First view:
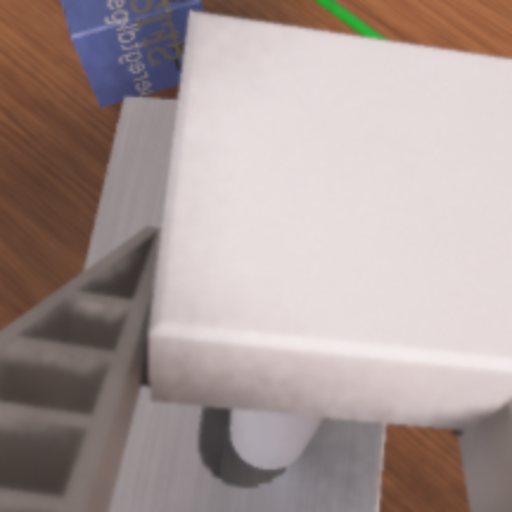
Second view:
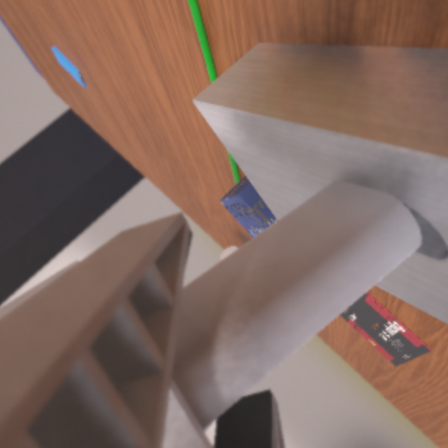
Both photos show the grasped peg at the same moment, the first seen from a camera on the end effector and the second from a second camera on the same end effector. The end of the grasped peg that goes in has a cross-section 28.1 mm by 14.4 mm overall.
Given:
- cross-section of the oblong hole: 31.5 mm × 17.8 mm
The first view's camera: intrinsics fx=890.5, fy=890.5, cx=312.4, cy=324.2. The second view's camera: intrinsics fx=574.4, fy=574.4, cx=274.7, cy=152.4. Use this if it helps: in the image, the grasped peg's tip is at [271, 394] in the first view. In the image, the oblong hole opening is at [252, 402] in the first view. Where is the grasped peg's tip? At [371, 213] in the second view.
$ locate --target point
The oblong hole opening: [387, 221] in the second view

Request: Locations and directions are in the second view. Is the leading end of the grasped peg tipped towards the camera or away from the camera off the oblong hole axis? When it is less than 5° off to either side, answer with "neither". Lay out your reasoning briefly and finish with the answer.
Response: If it were straight, the grasped peg would be seen about 69° from end-on
It's seen about 62° from end-on
Its tail end leans 69 - 62 = 7° towards the camera, so its leading end points away from the camera
Final answer: Away
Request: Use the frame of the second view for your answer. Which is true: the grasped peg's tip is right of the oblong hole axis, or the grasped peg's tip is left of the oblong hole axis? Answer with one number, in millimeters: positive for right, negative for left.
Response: -3.6
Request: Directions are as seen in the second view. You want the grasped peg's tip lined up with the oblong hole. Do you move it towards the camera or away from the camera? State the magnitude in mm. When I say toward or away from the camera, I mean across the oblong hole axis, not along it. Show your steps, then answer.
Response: The second view: leading end at [371, 213], oblong hole at [387, 221]
The first view: leading end at [271, 394], oblong hole at [252, 402]
Let g be the gap along the axis, d the offset away from the second view's camera, and s the offset to the right in the second view
s ≈ -3.6 mm
In the second view it looks 1.1 mm out along the axis: 0.93 g + 0.36 d + 0.01 s = 1.1
In the first view it looks 0.3 mm out along the axis: 0.33 g + 0.9 d - 0.28 s = 0.3
Solving: g = 1.8 mm, d = -1.4 mm
Final answer: 1.4 mm away
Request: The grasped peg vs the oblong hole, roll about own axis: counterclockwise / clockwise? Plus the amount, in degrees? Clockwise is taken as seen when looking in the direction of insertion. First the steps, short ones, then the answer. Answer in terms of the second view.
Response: Across its leading end, its midline runs from [361, 185] to [382, 240]
Matched to the oblong hole, that would run from [362, 186] to [380, 240]
So it's rolled about 4° counterclockwise
Final answer: 4° counterclockwise
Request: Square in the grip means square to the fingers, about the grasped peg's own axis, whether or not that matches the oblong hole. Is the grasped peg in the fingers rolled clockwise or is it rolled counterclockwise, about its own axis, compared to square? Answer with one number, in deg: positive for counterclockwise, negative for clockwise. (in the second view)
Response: 4
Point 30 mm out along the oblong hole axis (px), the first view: [232, 342]
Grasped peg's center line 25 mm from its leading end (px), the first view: [290, 348]
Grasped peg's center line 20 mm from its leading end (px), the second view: [302, 267]
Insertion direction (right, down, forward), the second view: [0.68, -0.66, 0.31]
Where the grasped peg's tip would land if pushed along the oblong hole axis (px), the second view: [376, 208]
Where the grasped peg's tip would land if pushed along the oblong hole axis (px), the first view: [272, 397]
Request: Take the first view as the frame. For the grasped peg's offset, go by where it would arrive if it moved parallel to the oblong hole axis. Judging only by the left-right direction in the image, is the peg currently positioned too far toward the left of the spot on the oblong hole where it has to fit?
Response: No
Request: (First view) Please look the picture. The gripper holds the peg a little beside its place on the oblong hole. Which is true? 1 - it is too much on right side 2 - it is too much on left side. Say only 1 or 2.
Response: 1
